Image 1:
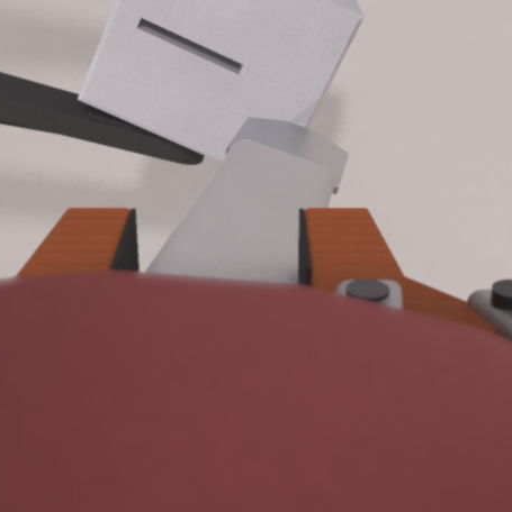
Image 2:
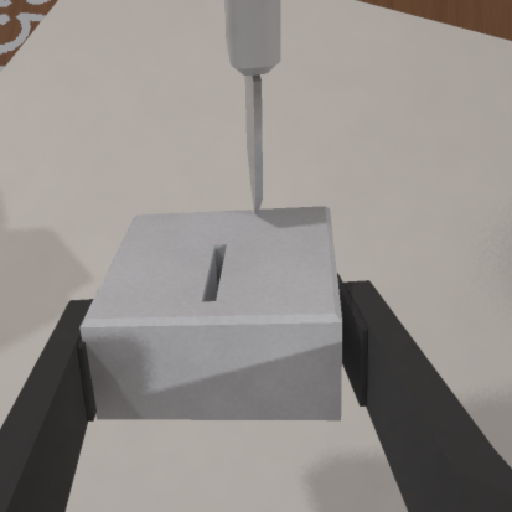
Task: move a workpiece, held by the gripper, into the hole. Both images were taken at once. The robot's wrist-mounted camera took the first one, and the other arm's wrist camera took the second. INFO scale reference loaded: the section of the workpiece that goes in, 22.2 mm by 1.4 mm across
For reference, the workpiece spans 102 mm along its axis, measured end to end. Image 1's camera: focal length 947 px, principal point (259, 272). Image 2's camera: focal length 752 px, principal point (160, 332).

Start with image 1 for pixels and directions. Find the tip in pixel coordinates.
(302, 128)
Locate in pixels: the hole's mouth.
(190, 46)
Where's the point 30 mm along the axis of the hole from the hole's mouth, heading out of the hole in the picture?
(177, 83)
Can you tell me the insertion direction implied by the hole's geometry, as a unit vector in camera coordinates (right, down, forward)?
[0.01, -0.44, 0.90]
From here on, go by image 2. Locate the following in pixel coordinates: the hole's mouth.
(215, 270)
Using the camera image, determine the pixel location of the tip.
(255, 206)
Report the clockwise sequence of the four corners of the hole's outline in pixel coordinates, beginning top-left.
(214, 244), (226, 244), (215, 301), (201, 301)
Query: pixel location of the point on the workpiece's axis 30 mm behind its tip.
(252, 61)
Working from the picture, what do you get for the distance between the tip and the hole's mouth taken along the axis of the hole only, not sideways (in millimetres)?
0.9 mm
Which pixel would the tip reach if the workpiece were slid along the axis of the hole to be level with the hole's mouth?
(255, 210)
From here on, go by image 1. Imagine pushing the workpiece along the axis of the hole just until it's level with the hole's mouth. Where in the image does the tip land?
(302, 126)
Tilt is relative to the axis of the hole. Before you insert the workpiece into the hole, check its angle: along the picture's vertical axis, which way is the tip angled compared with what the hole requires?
Down
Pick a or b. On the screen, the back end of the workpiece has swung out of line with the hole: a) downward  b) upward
b
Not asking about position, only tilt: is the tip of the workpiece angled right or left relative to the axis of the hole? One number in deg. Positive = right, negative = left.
9
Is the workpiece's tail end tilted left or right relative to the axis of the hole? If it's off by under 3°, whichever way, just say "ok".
Left
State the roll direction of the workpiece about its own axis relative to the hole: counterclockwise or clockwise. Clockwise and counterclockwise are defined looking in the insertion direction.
Counterclockwise
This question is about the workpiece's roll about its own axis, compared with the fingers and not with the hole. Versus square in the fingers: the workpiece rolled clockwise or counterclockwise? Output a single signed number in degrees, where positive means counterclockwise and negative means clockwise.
-18
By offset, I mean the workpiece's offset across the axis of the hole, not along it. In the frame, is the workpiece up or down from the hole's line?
It's down from the line in the frame.
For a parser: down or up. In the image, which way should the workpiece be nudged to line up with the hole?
up
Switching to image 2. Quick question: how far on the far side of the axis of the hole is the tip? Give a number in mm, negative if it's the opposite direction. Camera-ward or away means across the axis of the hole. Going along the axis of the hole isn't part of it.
28.1
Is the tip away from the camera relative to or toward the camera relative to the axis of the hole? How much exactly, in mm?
Away, 28.1 mm
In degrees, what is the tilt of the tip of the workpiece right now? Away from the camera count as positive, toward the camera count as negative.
+9°
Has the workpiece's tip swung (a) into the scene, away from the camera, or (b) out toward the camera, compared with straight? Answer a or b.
a
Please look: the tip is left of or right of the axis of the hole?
Right
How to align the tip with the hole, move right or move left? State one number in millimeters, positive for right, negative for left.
-8.3
